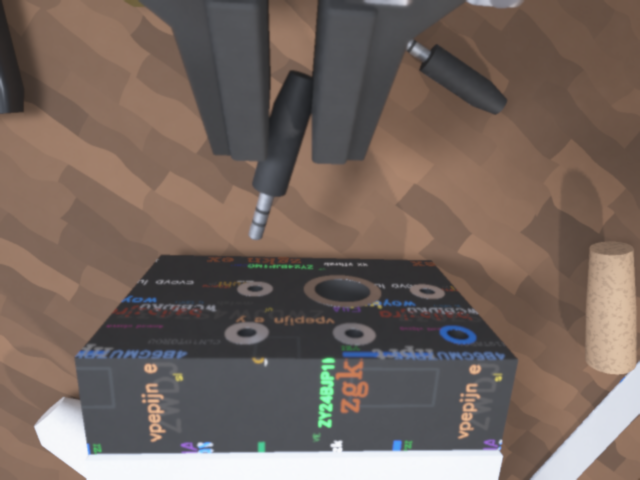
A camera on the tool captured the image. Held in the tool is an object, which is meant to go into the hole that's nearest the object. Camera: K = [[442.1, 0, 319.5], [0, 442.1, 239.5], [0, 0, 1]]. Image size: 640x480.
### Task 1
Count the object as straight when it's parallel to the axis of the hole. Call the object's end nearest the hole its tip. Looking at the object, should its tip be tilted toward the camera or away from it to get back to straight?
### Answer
toward

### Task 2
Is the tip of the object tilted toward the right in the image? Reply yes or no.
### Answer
no

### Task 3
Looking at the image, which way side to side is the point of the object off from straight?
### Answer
Left
